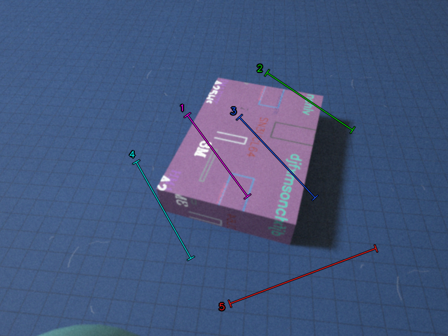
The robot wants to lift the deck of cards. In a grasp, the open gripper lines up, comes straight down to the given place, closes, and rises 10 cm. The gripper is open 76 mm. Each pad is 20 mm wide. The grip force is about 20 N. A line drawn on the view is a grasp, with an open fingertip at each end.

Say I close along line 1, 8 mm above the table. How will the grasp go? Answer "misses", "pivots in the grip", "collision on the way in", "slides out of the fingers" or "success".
collision on the way in
